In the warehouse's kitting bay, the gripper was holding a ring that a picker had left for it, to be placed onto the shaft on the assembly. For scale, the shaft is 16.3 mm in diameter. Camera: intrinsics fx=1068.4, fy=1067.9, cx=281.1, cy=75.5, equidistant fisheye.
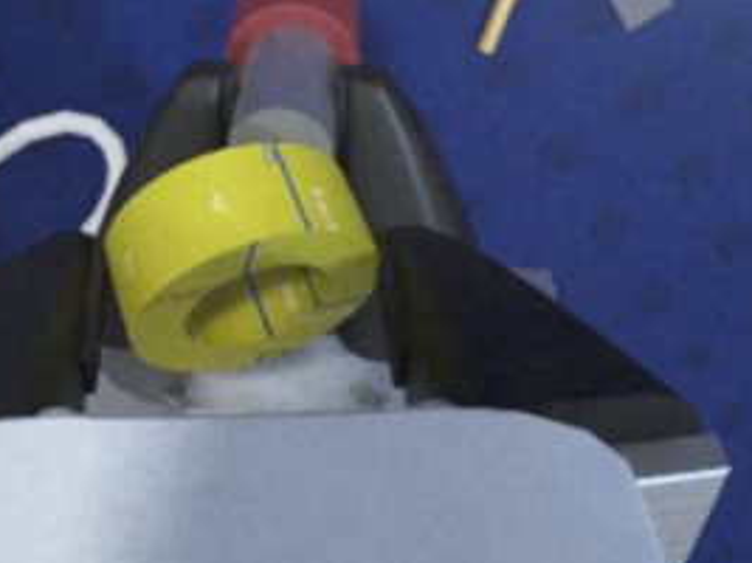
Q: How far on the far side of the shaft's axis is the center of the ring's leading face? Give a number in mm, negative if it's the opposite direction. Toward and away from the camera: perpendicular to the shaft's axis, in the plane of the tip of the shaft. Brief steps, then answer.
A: Leading end at (226, 221), shaft at (280, 155)
Gap along the axis ≈ 13.8 mm
Pushed straight on, it lands at (236, 170)
Its miss has a component of 21.2 px farther from the camera
Scale that way ≈ 5.54 px/mm
Offset = 21.2 / 5.54 = 3.8 mm
=> 3.8

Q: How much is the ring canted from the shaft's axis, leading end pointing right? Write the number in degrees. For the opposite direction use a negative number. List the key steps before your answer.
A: Leading end at (226, 221)
10 mm back along its center line: (248, 280)
If it were straight, that would be at (218, 264)
The difference has a component of 31.4 px right
At about 7.36 px/mm, that's 31.4 / 7.36 = 4.3 mm
Its back end leans asin(4.3 / 10) = 25° that way, so its leading end points left
=> -25

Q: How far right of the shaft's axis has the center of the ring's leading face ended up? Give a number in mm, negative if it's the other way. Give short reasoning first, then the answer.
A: Leading end at (226, 221), shaft at (280, 155)
Gap along the axis ≈ 13.8 mm
Pushed straight on, it lands at (236, 170)
Its miss has a component of 41.5 px left
Scale that way ≈ 6.56 px/mm
Offset = 41.5 / 6.56 = 6.3 mm
=> -6.3

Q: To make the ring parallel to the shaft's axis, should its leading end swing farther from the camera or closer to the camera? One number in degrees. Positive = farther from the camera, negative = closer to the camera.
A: 20
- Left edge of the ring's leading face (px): (104, 247)
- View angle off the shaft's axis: 32°
